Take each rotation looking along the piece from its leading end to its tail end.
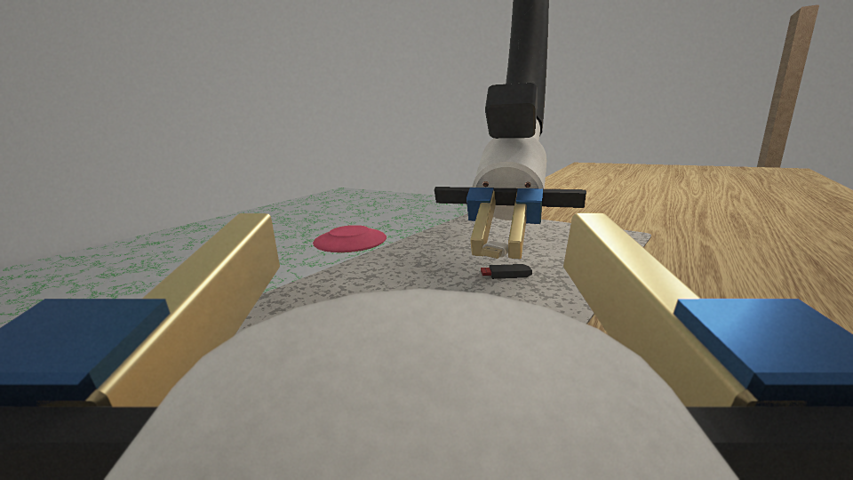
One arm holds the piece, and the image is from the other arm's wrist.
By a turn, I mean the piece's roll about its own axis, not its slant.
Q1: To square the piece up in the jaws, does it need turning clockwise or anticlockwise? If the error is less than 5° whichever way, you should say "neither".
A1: anticlockwise
